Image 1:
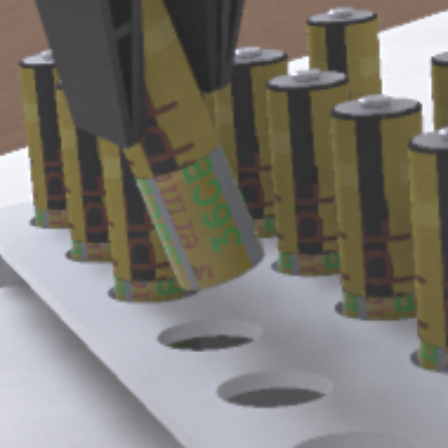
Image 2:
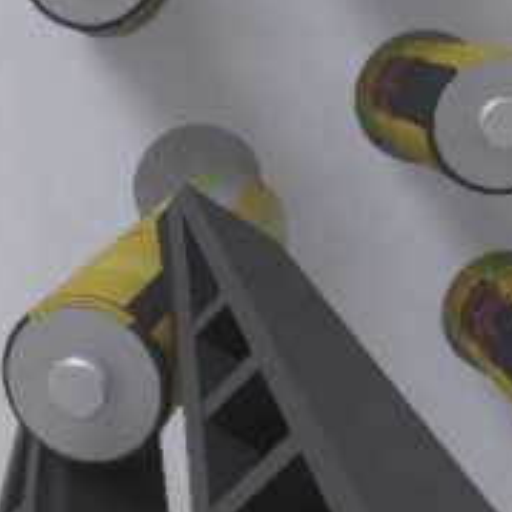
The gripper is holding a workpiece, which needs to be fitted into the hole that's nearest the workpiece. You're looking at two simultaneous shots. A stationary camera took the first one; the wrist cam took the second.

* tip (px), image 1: (223, 270)
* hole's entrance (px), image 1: (209, 334)
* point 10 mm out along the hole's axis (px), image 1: (204, 275)
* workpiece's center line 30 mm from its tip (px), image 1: (153, 100)
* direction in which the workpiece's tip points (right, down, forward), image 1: [0.41, 0.89, 0.23]
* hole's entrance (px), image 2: (198, 189)
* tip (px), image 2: (228, 226)
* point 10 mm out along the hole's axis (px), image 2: (201, 201)
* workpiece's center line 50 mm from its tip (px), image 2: (82, 384)
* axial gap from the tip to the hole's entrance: 11.4 mm
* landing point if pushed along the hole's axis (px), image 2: (223, 209)
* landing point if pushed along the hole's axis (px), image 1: (228, 338)

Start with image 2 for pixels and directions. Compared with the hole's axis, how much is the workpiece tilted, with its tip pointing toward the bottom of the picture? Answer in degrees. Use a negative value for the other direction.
-4

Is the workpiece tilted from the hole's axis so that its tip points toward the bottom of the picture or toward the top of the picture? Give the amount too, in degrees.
up, 4°

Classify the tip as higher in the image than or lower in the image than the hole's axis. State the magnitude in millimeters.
lower, 2.7 mm

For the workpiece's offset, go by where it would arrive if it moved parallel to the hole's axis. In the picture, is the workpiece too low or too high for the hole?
It's too low in the picture.

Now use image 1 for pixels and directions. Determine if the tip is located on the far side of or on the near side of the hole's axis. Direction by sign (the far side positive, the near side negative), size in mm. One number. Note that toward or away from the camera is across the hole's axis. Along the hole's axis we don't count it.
-3.0

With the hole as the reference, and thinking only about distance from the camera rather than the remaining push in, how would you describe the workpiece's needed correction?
Further from the camera
